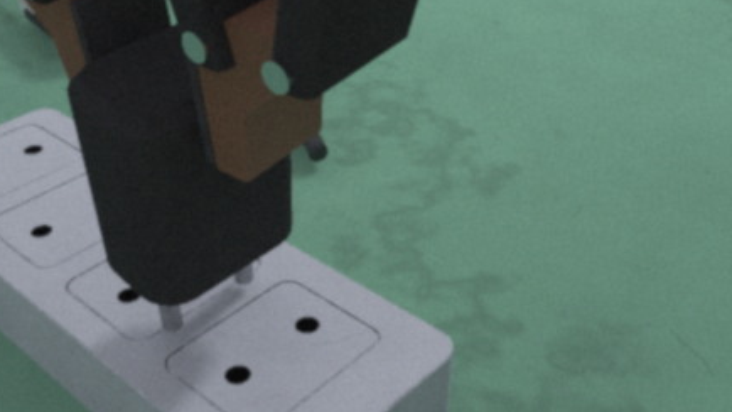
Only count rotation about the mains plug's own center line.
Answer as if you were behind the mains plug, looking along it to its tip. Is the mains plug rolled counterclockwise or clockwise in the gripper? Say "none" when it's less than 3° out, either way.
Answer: Clockwise
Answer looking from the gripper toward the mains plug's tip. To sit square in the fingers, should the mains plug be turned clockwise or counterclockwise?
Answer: Counterclockwise
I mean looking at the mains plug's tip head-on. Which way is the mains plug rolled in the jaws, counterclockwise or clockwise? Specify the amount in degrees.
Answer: 5° counterclockwise
